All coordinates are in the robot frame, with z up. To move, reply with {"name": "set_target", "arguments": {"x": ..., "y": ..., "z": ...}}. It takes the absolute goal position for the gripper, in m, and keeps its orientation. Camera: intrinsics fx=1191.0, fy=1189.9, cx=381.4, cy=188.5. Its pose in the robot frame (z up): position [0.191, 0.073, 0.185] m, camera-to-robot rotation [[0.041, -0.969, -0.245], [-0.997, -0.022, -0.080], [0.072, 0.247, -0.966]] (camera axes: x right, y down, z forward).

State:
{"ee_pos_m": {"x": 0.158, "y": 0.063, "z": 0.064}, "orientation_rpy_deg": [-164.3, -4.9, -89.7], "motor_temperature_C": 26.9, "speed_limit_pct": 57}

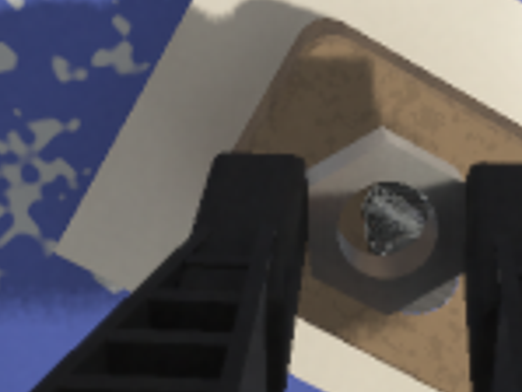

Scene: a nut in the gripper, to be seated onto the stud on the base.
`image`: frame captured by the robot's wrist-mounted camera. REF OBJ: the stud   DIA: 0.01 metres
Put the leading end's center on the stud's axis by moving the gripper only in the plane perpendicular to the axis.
{"name": "set_target", "arguments": {"x": 0.149, "y": 0.058, "z": 0.064}}

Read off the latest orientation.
[-164.3, -4.9, -89.7]
